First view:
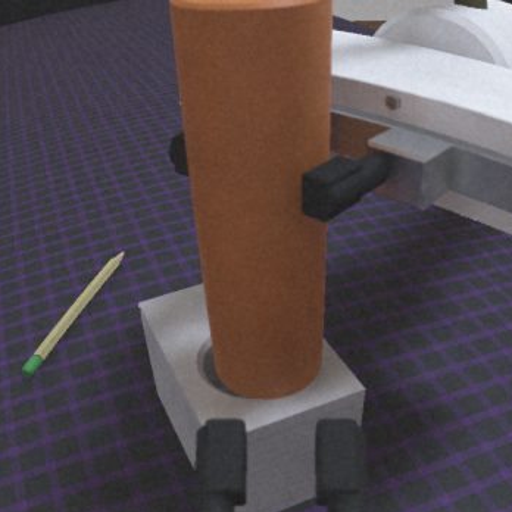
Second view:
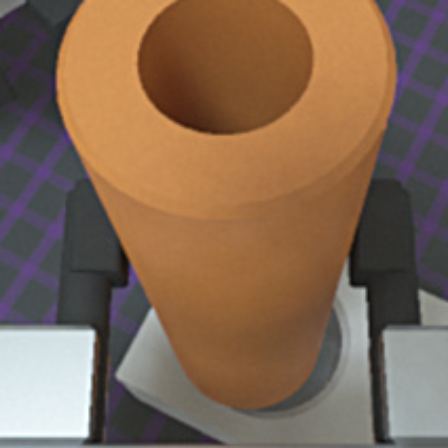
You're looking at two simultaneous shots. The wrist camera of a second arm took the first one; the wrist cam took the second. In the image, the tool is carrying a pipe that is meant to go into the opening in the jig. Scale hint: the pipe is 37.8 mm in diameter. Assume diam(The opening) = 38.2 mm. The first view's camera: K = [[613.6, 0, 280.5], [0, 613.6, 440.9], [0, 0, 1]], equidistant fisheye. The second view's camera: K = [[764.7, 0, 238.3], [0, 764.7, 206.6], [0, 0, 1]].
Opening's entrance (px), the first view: [255, 356]
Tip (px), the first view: [268, 358]
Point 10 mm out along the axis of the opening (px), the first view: [253, 335]
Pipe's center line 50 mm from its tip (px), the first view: [262, 240]
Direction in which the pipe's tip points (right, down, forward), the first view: [0.02, 0.60, 0.80]
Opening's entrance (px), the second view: [270, 336]
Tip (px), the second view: [247, 335]
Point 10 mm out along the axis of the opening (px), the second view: [272, 328]
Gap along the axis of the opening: 2.2 mm
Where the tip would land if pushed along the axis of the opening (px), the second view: [247, 336]
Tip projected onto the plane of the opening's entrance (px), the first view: [268, 363]
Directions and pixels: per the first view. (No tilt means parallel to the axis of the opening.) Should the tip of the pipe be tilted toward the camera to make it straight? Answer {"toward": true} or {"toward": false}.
{"toward": true}
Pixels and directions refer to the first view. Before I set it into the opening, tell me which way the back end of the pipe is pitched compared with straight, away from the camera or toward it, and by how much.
Toward the camera by 3°
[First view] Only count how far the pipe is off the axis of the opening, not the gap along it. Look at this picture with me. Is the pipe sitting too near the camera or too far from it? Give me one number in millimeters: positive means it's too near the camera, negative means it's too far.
+4.0 mm
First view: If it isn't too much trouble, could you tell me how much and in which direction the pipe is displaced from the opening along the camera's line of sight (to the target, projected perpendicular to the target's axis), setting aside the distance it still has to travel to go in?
4.0 mm toward the camera
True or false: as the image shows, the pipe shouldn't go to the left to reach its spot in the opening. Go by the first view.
False
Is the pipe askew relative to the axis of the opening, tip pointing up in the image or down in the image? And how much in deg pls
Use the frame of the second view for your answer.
Down, 3°
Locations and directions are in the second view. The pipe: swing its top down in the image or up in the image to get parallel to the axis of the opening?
Down
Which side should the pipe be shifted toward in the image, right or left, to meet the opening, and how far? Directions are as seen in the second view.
Right, 6.1 mm
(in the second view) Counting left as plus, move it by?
-6.1 mm
